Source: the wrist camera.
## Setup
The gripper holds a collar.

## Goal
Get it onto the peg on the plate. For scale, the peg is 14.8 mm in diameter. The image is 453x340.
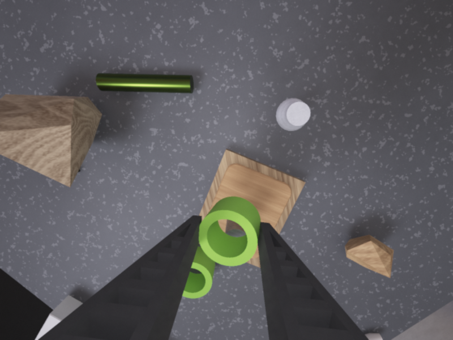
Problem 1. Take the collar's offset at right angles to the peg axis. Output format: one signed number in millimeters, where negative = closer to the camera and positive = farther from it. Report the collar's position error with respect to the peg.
-14.7

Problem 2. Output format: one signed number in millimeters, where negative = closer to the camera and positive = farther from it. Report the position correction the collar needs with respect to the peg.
14.7

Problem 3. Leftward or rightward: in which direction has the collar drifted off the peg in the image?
Leftward

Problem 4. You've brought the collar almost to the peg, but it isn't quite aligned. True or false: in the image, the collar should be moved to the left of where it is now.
False

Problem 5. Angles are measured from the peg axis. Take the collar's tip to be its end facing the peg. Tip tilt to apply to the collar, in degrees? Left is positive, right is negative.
+10°

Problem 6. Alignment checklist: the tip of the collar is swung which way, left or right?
right
